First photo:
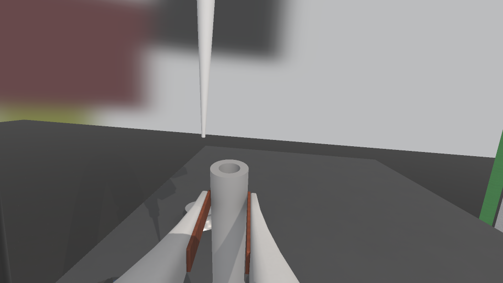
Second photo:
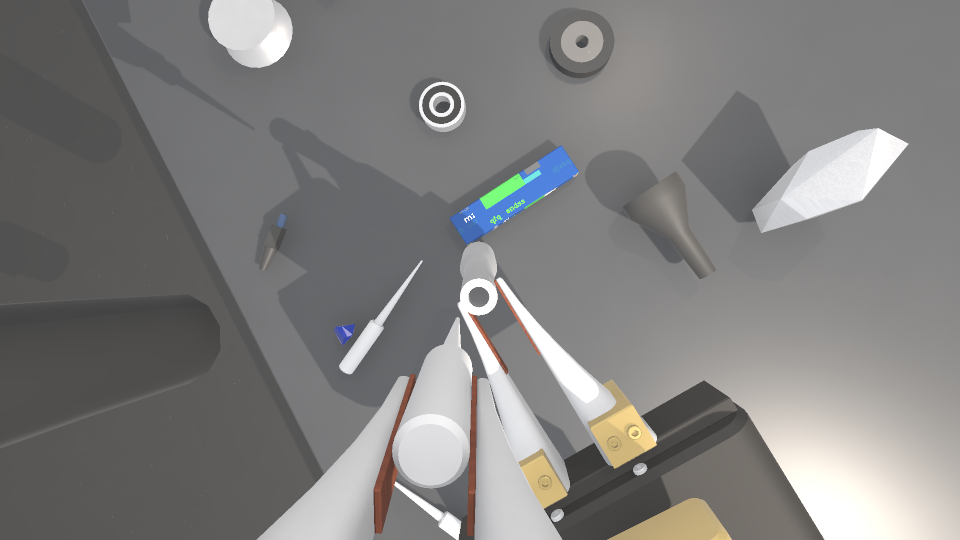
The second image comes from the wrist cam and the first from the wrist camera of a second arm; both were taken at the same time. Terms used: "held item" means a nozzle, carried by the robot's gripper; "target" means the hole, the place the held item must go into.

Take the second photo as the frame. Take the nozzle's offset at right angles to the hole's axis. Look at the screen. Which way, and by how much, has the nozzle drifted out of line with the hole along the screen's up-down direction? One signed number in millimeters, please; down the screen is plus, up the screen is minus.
+5.0 mm
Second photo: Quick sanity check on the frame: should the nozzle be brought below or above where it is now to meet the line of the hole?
Above
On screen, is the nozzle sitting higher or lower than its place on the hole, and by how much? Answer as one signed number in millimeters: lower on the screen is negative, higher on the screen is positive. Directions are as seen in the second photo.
-5.0 mm
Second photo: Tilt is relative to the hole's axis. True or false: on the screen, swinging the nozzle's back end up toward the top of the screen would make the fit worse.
True
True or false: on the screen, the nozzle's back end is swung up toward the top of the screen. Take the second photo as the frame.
True
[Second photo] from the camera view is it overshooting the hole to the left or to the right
to the left
